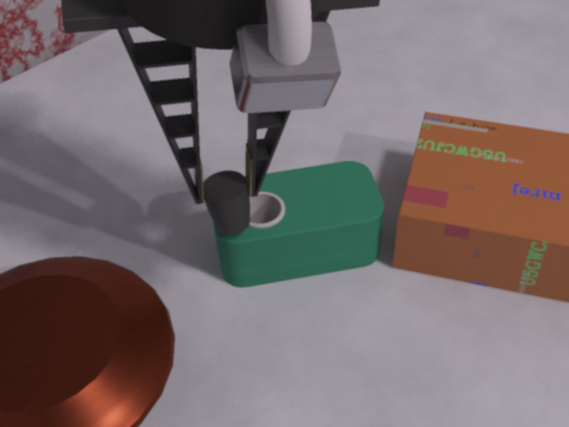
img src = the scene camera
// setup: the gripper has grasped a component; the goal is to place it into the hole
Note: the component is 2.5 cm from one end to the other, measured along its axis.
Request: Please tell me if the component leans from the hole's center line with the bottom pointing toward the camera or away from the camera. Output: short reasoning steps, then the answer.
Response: If it were straight, the component would be seen about 43° from end-on
It's seen about 46° from end-on
Its top leans 46 - 43 = 3° away from the camera, so its bottom points toward the camera
Answer: toward
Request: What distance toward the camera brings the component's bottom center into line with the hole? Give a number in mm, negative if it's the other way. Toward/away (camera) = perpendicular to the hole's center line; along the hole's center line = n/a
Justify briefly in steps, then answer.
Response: Bottom at (233, 222), hole at (260, 208)
Gap along the axis ≈ 3.7 mm
Pushed straight in, it lands at (233, 227)
Its miss has a component of 16.1 px toward the camera
Scale that way ≈ 1.4 px/mm
Offset = 16.1 / 1.4 = 11.5 mm
Answer: -11.5
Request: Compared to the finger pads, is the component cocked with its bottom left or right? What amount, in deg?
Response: right, 9°
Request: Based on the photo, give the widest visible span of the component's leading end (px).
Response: 35 px
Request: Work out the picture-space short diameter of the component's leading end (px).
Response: 24 px
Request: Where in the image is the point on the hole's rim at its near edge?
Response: (262, 223)
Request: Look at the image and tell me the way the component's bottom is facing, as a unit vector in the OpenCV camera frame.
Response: [0.13, 0.71, 0.69]
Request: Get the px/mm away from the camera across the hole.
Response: 1.4
